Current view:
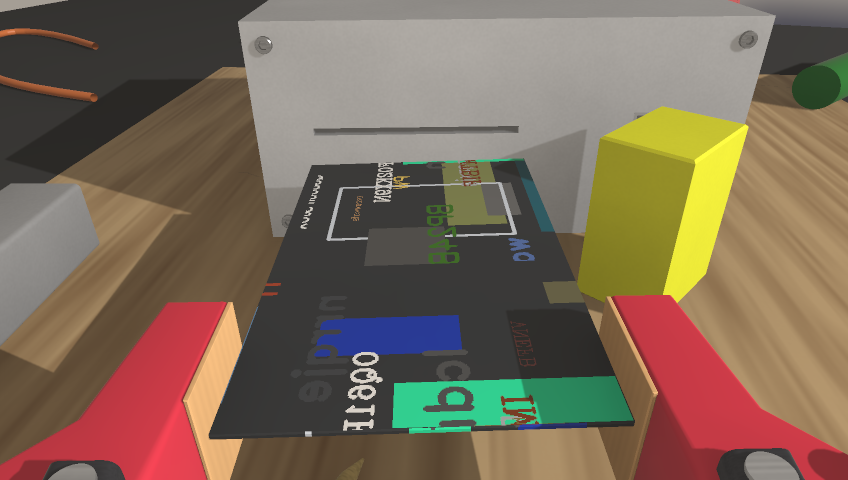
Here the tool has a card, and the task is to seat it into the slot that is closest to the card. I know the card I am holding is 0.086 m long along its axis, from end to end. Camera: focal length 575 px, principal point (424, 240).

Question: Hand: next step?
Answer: Shift the card 4.4 mm closer to the camera. Then guide it straight in.

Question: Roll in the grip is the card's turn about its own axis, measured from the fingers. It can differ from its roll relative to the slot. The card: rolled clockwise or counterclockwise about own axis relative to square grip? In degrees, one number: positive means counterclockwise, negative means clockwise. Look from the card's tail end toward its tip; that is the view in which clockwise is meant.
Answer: +1

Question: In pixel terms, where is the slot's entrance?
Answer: (416, 130)

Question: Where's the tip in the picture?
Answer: (417, 163)

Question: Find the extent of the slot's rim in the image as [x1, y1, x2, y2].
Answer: [314, 126, 517, 135]

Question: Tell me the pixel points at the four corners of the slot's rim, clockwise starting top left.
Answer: (314, 128), (517, 126), (516, 132), (315, 135)

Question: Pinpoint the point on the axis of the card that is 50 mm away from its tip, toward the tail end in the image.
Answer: (419, 272)

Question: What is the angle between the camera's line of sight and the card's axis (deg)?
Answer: 23°

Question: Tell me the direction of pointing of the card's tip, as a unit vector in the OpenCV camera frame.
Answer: [-0.01, -0.51, 0.86]

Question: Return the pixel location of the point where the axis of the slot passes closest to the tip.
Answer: (416, 146)

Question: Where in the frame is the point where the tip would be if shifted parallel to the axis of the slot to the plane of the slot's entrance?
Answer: (417, 146)
